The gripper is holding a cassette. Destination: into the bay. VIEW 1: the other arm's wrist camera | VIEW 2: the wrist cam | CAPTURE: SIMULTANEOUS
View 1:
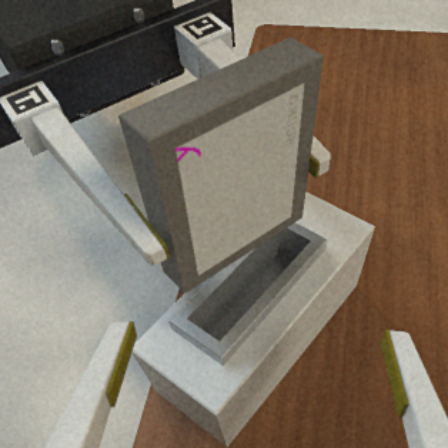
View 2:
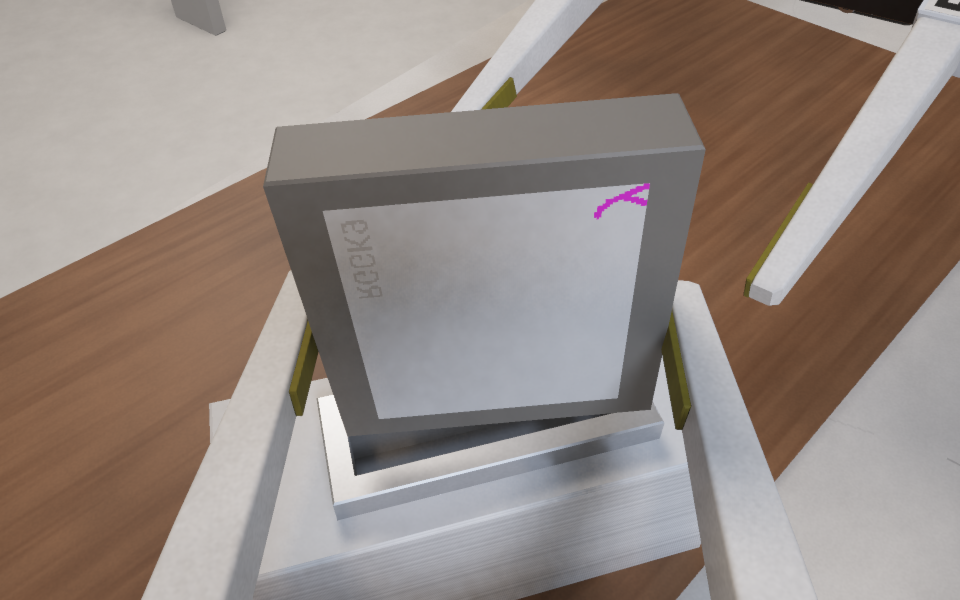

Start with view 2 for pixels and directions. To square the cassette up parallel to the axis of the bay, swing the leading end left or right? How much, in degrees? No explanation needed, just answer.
3 degrees left
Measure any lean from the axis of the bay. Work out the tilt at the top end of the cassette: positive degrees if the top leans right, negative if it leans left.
-3°
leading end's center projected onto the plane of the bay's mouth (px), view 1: [238, 268]
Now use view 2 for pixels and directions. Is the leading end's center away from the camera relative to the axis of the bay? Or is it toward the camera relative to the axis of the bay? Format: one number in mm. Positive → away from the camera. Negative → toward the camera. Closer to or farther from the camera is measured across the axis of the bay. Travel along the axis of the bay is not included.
-7
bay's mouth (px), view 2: [487, 409]
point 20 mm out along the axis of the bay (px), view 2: [488, 347]
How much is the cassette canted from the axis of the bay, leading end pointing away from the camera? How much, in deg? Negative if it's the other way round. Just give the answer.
+1
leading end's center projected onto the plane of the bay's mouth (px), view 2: [495, 438]
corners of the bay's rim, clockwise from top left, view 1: [279, 223], [311, 240], [219, 341], [186, 318]
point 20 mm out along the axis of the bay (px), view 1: [249, 243]
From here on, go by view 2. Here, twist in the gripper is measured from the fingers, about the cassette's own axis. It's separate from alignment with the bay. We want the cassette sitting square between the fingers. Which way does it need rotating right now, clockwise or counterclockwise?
It needs rotating clockwise, by 6°.
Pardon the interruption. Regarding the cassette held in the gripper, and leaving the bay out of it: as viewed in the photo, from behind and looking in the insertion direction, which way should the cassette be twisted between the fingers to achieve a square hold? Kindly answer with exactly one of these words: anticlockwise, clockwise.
clockwise
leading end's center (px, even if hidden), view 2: [496, 395]
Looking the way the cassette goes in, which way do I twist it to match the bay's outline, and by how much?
Counterclockwise, 12°
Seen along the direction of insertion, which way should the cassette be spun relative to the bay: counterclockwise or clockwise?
It should be spun counterclockwise.
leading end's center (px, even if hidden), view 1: [235, 244]
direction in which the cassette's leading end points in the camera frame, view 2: [0.05, 0.68, 0.73]
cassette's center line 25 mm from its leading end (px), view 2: [491, 305]
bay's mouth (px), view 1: [251, 278]
